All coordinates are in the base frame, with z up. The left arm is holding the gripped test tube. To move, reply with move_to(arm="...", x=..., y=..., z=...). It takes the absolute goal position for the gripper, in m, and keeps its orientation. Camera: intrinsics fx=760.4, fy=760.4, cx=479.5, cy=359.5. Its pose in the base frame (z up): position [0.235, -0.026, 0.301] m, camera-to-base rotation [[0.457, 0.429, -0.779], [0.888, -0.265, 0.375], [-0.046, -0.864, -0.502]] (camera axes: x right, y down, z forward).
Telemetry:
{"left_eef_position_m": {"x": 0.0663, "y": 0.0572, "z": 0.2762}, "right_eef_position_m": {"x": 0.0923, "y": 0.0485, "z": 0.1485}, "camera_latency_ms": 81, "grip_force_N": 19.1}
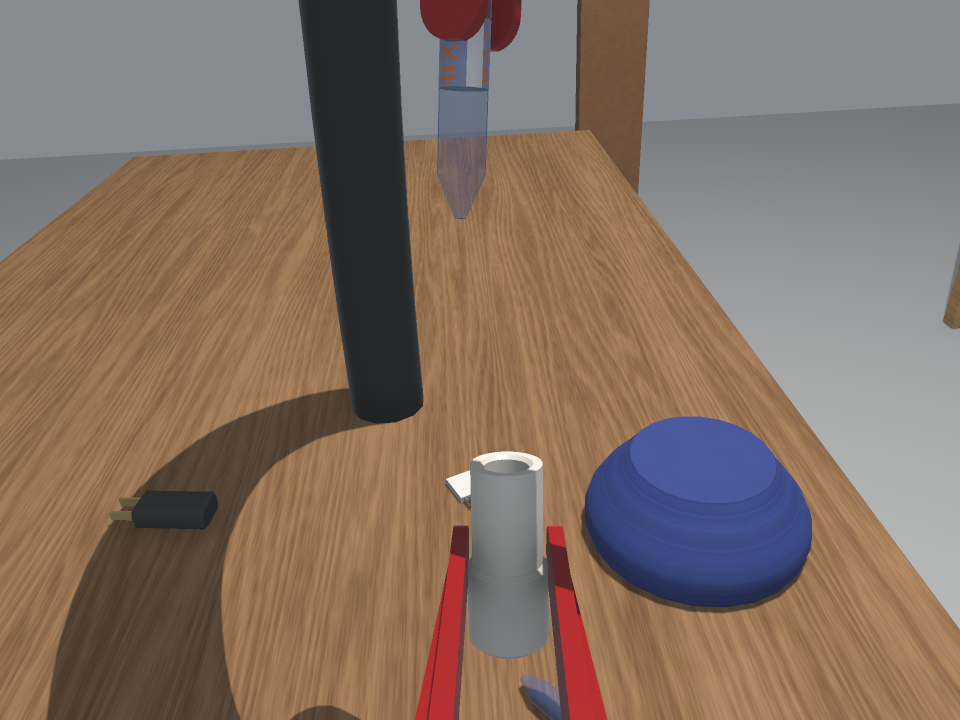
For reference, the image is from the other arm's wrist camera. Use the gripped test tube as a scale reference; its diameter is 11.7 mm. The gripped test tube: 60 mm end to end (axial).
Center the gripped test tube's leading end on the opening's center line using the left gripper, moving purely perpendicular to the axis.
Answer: move_to(arm="left", x=0.0670, y=0.0686, z=0.2744)
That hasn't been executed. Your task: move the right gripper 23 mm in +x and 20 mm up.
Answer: move_to(arm="right", x=0.1153, y=0.0485, z=0.1685)
